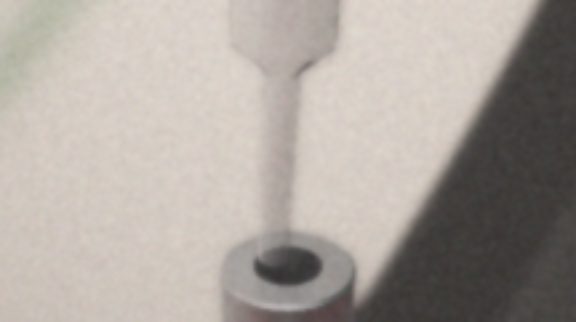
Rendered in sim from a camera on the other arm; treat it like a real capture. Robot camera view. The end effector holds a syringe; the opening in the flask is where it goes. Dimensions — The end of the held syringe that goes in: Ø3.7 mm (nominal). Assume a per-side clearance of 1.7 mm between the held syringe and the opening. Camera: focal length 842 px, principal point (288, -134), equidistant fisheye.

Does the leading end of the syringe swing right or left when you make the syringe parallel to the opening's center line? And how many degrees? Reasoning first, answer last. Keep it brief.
Leading end at (273, 258)
20 mm back along its center line: (281, 88)
If it were straight, that would be at (272, 85)
The difference has a component of 9.2 px right
At about 10.74 px/mm, that's 9.2 / 10.74 = 0.9 mm
Its rear end leans asin(0.9 / 20) = 3° that way, so its leading end points left
Answer: right, 3°
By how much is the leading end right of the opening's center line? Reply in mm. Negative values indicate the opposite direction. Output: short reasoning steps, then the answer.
Leading end at (273, 258), opening at (287, 265)
Gap along the axis ≈ 0.2 mm
Pushed straight in, it lands at (273, 259)
Its miss has a component of 14.5 px left
Scale that way ≈ 9.79 px/mm
Offset = 14.5 / 9.79 = 1.5 mm
Answer: -1.5
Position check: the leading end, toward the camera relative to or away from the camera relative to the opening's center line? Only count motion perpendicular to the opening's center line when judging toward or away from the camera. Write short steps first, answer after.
Leading end at (273, 258), opening at (287, 265)
Gap along the axis ≈ 0.2 mm
Pushed straight in, it lands at (273, 259)
Its miss has a component of 5.6 px away from the camera
Scale that way ≈ 5.53 px/mm
Offset = 5.6 / 5.53 = 1.0 mm
Answer: away
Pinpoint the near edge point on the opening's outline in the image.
(288, 286)
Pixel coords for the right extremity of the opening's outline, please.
(323, 265)
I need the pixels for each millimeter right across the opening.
9.8
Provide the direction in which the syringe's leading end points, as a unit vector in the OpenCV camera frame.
[-0.04, 0.98, 0.19]
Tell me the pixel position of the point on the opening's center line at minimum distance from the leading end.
(287, 263)
